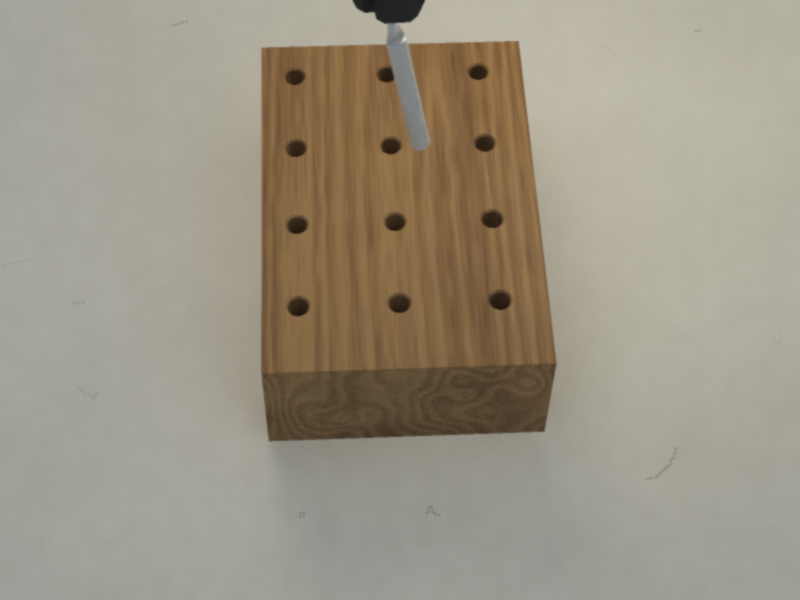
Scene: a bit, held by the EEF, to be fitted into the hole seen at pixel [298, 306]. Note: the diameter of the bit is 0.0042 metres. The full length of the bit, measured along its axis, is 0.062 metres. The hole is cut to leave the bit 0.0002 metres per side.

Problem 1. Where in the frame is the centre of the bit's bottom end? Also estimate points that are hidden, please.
(420, 145)
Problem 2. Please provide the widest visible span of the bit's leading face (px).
16 px
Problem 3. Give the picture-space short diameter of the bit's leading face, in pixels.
10 px
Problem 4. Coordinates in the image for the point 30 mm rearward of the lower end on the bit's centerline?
(393, 30)
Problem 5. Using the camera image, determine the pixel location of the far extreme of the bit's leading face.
(420, 140)
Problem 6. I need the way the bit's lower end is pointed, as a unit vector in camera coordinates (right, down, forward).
[0.19, 0.71, 0.68]
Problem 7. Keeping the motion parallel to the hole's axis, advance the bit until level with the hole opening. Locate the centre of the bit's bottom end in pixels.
(417, 234)
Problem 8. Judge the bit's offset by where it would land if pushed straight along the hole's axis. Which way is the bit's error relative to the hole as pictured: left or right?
Right
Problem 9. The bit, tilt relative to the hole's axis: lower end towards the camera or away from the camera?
towards
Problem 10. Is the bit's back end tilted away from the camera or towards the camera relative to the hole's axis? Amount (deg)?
away, 12.2°
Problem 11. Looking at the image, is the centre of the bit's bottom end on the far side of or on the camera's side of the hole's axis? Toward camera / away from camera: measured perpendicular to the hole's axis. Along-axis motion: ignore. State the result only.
far side
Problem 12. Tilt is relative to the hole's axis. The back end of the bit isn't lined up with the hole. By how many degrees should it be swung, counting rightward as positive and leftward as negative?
+11.4°
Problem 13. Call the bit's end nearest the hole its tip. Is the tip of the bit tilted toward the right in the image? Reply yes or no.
yes
